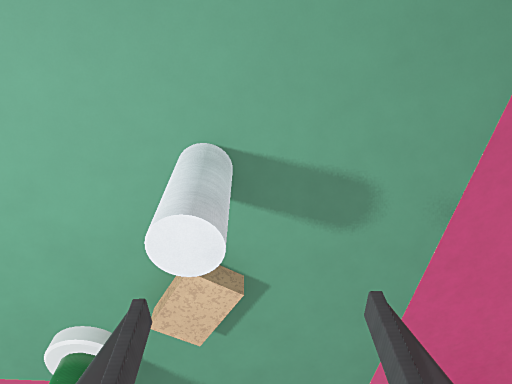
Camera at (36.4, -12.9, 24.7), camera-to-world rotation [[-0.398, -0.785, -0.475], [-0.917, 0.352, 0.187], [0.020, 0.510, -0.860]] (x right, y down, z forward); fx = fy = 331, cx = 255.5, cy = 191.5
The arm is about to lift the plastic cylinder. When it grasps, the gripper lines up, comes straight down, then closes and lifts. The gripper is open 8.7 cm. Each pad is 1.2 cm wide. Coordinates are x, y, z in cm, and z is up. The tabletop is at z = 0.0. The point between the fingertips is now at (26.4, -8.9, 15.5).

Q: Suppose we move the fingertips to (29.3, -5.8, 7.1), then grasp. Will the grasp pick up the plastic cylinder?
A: No

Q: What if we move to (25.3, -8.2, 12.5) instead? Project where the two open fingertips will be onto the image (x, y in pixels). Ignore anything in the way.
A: (165, 278) and (338, 272)

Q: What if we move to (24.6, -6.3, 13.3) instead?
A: (137, 311) and (310, 305)

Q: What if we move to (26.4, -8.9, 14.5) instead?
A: (155, 290) and (358, 284)

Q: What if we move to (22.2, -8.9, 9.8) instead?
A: (212, 276) and (354, 271)

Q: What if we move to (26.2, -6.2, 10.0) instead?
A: (136, 246) and (290, 241)

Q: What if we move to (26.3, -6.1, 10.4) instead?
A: (131, 250) and (288, 245)

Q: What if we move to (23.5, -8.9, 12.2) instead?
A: (196, 293) and (360, 288)

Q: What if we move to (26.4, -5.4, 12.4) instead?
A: (106, 278) and (279, 273)
